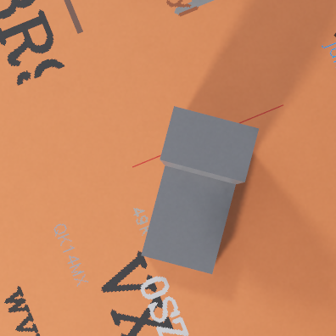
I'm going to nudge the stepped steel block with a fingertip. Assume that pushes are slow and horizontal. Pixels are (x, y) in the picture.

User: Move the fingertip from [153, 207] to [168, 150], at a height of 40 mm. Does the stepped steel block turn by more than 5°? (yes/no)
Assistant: yes
